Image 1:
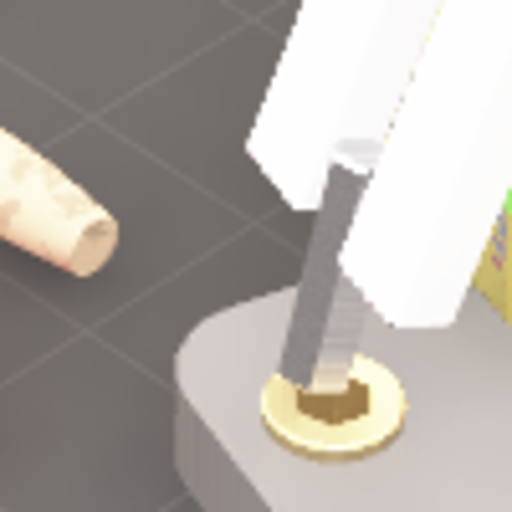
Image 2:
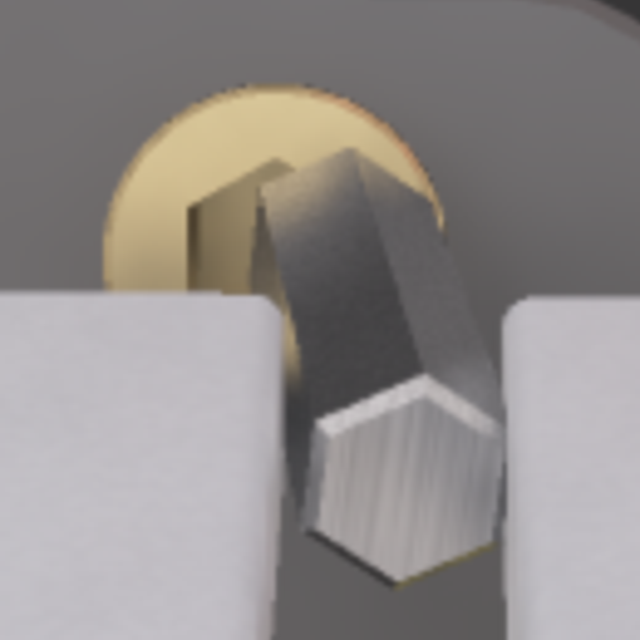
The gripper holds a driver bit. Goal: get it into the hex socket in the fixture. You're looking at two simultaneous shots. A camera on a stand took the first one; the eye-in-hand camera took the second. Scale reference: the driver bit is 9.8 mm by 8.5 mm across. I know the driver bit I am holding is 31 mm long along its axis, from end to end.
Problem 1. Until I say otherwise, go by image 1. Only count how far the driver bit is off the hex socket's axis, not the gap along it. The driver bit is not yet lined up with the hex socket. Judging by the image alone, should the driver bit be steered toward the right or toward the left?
Toward the right
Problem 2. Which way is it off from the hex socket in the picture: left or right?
Left
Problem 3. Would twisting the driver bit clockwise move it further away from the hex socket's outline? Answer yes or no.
Yes
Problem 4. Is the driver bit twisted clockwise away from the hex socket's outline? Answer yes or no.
Yes
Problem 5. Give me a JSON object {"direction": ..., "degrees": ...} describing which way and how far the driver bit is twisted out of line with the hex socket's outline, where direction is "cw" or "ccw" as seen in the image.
{"direction": "cw", "degrees": 6}
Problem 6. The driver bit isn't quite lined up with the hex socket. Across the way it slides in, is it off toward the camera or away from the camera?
away
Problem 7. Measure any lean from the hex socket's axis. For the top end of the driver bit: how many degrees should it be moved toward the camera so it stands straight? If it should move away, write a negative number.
+14°
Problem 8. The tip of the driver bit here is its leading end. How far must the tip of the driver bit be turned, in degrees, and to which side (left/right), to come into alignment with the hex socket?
11 degrees, right
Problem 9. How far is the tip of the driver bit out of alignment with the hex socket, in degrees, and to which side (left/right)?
11 degrees, left
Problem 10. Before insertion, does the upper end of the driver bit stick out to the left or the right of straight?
right
